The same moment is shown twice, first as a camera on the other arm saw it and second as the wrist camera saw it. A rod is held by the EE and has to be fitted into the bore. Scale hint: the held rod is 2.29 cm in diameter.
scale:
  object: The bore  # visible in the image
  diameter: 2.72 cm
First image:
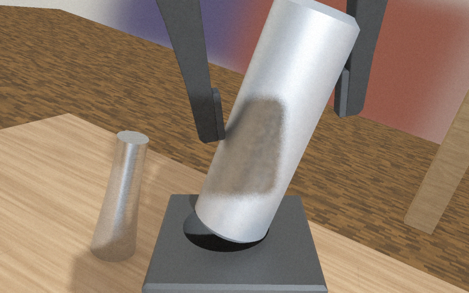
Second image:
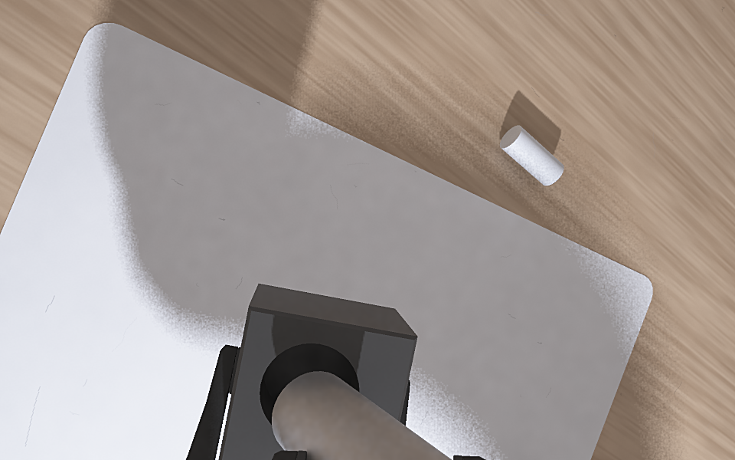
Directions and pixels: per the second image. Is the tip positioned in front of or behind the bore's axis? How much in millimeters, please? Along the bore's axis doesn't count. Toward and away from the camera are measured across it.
behind, 4 mm
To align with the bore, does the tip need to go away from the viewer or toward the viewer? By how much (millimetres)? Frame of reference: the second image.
toward, 4 mm
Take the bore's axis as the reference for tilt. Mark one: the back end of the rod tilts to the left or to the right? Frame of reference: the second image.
right
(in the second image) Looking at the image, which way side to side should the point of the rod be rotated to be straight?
Right
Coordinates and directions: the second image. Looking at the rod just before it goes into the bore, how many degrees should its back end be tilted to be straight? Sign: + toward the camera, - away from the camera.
+3°
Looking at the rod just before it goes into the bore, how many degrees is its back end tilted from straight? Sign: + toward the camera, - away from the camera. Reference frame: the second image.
-3°
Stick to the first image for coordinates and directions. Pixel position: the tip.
(228, 222)
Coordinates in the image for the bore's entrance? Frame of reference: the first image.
(226, 225)
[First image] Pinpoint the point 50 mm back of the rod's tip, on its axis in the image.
(294, 67)
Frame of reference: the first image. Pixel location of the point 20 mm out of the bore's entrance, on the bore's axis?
(226, 167)
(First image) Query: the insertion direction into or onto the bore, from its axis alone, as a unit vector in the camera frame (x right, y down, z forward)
[-0.01, 0.92, 0.39]
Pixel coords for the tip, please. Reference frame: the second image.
(310, 411)
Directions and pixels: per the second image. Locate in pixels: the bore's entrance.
(310, 392)
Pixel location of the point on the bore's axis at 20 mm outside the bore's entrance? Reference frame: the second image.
(311, 419)
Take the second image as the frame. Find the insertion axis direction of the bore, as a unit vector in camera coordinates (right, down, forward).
[-0.11, -0.06, 0.99]
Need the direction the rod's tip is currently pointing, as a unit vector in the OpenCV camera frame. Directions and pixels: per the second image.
[-0.45, -0.08, 0.89]
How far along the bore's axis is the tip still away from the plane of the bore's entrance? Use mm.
3 mm
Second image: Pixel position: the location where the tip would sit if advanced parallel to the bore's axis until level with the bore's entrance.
(310, 406)
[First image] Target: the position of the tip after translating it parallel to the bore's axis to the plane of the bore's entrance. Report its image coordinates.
(228, 232)
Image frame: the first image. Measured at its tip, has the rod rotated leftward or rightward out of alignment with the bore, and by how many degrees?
Leftward, 20°
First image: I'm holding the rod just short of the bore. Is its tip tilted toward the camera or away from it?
Toward the camera.
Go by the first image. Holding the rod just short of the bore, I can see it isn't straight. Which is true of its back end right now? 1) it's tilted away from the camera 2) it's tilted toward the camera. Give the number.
1
